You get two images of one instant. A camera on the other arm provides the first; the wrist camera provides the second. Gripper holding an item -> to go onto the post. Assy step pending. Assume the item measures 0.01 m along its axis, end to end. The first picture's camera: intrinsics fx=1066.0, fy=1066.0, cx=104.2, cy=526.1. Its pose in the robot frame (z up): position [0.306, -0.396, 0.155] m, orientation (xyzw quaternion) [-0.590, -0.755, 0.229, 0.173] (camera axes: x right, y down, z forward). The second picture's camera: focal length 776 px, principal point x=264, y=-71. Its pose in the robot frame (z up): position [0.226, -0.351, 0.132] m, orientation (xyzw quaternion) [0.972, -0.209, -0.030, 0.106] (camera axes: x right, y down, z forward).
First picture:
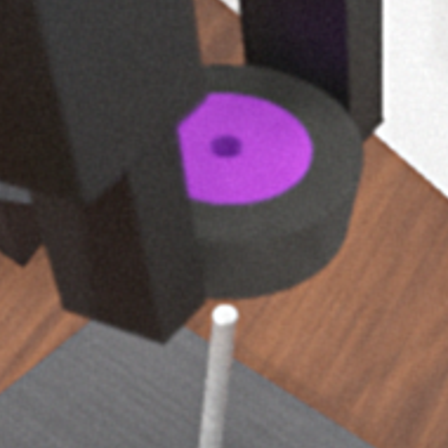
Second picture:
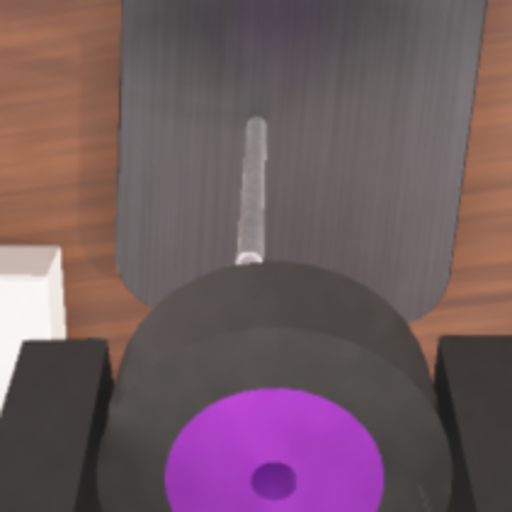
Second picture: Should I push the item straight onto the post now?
Not yet. Shift the item 3.1 mm left and 0.7 mm toward the camera. Then slide it straight on.
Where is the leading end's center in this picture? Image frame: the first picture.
x=219, y=212
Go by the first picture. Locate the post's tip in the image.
x=225, y=313
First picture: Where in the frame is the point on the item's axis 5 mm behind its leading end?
x=223, y=179
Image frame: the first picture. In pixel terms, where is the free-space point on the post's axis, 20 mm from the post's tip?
x=239, y=199
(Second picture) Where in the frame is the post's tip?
x=249, y=265
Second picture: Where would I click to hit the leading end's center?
x=273, y=394
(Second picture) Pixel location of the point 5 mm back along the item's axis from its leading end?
x=273, y=435
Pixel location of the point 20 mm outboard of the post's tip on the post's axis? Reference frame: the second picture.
x=242, y=390
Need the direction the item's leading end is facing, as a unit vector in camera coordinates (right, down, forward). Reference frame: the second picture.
[0.00, -0.22, 0.98]
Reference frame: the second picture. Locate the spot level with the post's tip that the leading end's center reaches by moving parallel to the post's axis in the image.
x=273, y=270
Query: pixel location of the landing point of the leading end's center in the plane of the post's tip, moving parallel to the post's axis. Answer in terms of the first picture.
x=208, y=323
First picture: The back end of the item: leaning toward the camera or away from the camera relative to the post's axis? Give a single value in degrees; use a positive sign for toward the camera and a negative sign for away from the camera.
1
